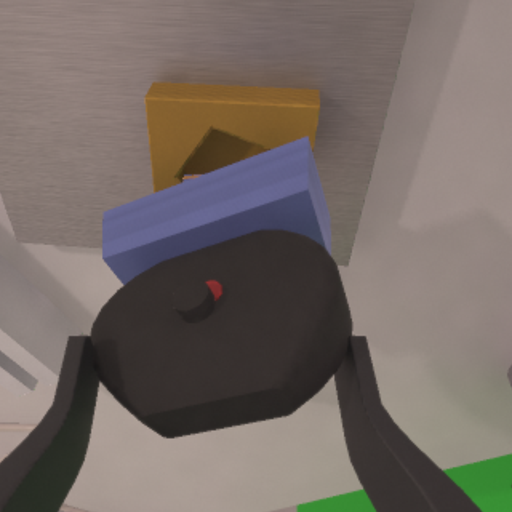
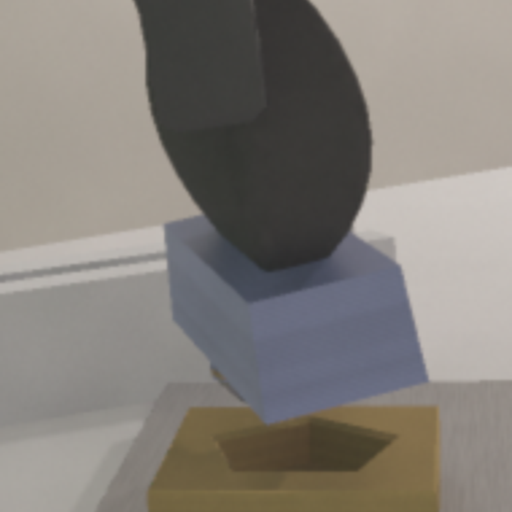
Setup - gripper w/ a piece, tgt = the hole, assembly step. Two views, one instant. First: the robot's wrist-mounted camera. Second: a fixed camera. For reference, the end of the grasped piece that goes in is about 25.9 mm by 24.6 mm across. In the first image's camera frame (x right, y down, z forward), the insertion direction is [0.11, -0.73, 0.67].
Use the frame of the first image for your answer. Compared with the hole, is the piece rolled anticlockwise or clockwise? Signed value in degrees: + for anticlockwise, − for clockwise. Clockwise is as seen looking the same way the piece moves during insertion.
+22
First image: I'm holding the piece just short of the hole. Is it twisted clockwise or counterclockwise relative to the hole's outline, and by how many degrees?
Counterclockwise, 22 degrees.
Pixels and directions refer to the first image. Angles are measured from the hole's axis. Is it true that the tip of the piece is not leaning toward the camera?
No
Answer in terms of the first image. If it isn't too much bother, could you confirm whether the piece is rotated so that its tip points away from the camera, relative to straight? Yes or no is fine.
No
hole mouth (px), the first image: (229,182)
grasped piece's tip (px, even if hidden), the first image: (217,197)
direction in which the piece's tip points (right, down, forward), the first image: [0.00, -0.80, 0.60]
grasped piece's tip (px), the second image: (297,393)
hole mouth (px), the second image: (301,445)
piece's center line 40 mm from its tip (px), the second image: (259,165)
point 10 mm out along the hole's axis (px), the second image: (299,387)
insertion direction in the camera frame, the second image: [0.07, 0.97, 0.23]
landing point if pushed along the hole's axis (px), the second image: (299,440)
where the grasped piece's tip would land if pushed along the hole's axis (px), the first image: (220,183)
